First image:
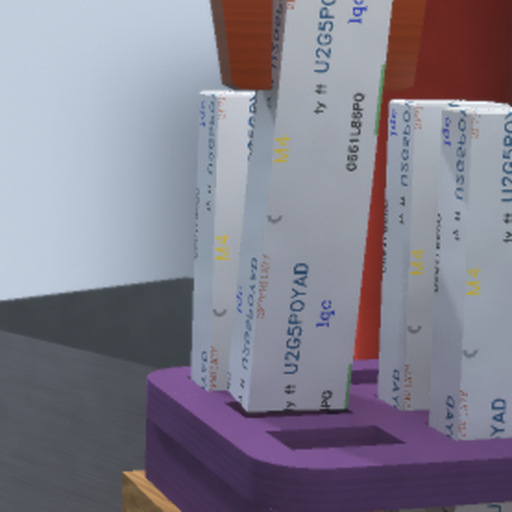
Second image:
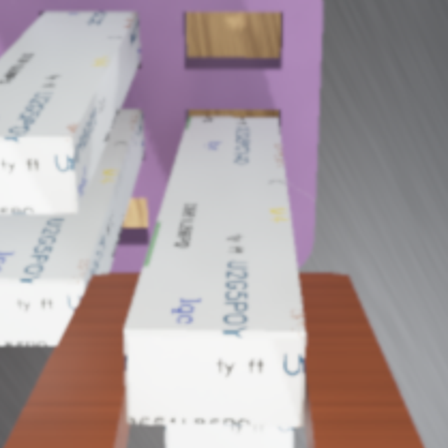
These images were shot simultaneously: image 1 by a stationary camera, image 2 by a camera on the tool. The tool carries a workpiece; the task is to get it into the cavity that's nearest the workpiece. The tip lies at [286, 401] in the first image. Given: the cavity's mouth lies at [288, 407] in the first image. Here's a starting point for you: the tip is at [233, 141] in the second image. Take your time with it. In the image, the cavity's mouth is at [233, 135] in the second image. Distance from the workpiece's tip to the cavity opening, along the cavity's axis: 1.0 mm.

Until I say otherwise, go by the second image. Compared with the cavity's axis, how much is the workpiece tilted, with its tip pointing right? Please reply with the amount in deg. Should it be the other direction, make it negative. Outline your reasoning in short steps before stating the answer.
Tip at [233, 141]
50 mm back along its center line: [224, 253]
If it were straight, that would be at [229, 294]
The difference has a component of 5.7 px left
At about 6.69 px/mm, that's 5.7 / 6.69 = 0.9 mm
Its back end leans asin(0.9 / 50) = 1° that way, so its tip points right
Final answer: 1
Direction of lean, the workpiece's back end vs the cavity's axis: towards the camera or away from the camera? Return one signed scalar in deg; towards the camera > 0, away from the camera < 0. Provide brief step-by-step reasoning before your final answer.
Tip at [233, 141]
50 mm back along its center line: [224, 253]
If it were straight, that would be at [229, 294]
The difference has a component of 38.5 px towards the camera
At about 5.66 px/mm, that's 38.5 / 5.66 = 6.8 mm
Its back end leans asin(6.8 / 50) = 8° that way, so its tip points away from the camera
Final answer: 8
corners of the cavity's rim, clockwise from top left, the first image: [223, 402], [327, 397], [354, 413], [246, 418]
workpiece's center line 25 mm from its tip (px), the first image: [299, 270]
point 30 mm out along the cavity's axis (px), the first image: [293, 245]
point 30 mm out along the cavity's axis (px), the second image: [231, 211]
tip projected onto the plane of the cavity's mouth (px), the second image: [233, 139]
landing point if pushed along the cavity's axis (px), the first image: [286, 406]
